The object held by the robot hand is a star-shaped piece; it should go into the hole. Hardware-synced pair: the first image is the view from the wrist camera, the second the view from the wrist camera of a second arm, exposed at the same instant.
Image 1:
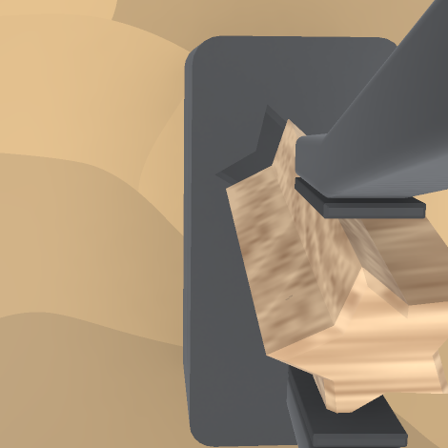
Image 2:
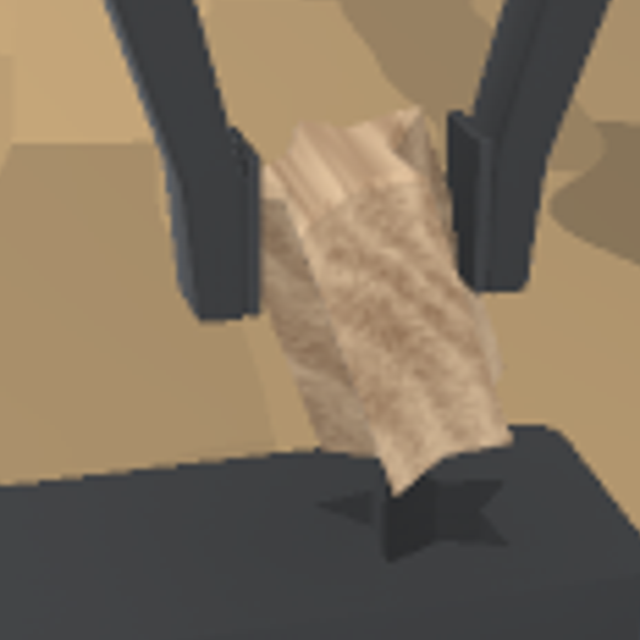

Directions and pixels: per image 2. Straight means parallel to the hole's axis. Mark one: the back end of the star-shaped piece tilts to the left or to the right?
left

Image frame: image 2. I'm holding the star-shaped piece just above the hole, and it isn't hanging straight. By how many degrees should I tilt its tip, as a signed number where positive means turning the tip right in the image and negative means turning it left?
-19°

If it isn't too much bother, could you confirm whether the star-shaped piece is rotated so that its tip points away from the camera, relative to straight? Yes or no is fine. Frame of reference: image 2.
Yes

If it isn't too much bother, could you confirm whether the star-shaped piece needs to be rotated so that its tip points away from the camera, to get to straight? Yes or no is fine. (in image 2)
No

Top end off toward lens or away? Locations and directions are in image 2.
toward
